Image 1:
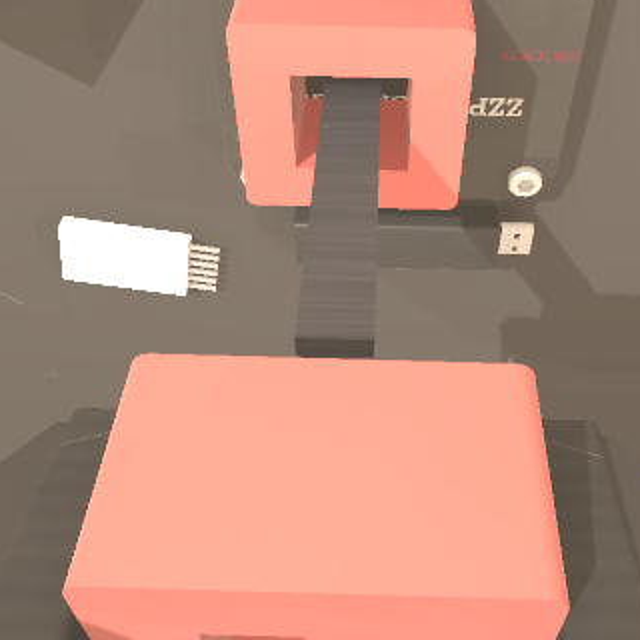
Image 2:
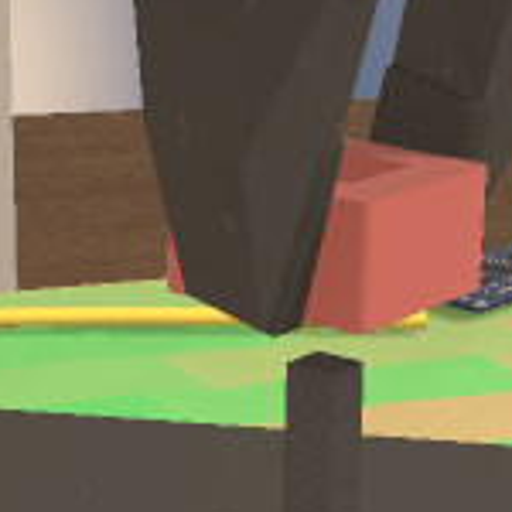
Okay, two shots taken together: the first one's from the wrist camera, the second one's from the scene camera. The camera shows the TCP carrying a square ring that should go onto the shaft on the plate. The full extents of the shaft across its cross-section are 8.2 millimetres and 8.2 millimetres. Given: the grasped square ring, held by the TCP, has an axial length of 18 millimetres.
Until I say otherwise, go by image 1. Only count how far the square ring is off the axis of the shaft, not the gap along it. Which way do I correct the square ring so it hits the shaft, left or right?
left
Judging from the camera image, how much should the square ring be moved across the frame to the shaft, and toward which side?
0.8 mm toward the left
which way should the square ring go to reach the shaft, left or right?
left
